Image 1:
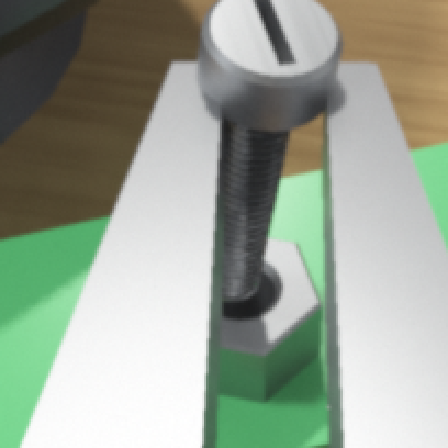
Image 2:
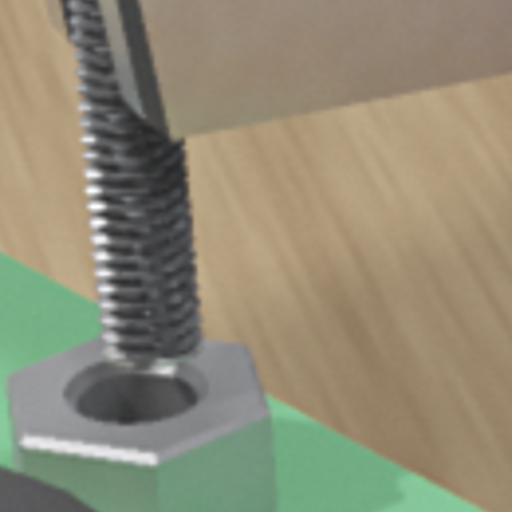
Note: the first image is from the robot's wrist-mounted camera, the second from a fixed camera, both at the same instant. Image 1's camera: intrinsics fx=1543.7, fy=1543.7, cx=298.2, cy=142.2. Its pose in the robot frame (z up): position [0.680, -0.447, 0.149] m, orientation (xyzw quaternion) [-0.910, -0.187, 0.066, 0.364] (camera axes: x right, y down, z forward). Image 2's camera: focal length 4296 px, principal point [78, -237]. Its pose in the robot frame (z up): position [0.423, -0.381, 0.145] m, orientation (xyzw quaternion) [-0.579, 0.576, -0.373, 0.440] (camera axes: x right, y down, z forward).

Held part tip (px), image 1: [229, 277]
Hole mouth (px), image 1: [240, 287]
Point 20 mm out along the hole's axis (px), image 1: [237, 146]
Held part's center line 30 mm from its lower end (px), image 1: [269, 57]
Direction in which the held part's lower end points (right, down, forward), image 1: [-0.14, 0.66, 0.74]
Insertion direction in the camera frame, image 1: [-0.02, 0.69, 0.73]
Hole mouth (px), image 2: [136, 389]
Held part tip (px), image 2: [152, 352]
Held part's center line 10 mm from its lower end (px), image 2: [137, 183]
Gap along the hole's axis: 3 mm
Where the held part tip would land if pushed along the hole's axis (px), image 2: [156, 393]
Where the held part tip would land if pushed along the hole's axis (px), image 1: [230, 294]
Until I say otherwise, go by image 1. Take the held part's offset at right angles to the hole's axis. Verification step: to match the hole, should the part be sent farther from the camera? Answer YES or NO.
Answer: YES
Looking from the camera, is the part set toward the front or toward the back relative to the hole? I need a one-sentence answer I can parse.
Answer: It is set toward the front.
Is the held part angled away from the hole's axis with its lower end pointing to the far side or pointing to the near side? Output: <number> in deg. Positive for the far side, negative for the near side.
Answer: +2
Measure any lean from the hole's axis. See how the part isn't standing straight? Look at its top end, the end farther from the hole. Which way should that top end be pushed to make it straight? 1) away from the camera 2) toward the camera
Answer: 1
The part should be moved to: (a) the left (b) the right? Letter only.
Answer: b
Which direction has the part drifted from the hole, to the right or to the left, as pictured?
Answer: It has drifted to the left.
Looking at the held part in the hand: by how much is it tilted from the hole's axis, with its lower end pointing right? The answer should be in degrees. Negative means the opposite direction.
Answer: -7
